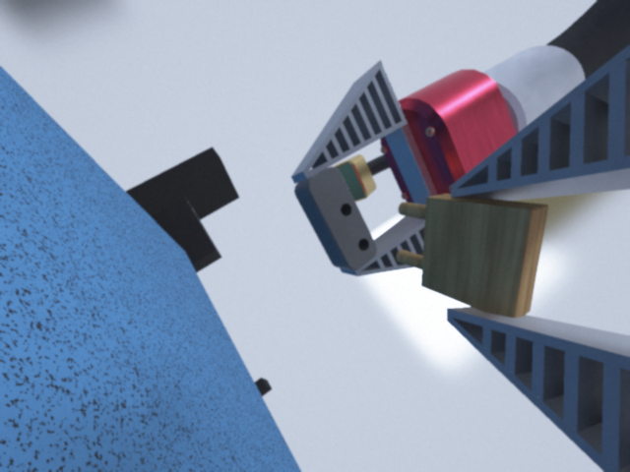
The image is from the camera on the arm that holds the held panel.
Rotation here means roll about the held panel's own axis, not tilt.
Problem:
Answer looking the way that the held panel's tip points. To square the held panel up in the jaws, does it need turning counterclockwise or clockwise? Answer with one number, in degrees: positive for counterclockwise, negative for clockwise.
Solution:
-14
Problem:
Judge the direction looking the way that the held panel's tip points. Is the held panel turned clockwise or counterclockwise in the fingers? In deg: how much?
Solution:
Counterclockwise, 14°
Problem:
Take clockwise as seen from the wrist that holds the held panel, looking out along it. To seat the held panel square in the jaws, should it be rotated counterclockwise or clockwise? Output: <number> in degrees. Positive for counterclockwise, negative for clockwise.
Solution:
-14
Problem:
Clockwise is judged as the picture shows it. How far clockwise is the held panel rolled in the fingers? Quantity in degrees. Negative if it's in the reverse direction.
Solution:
-14
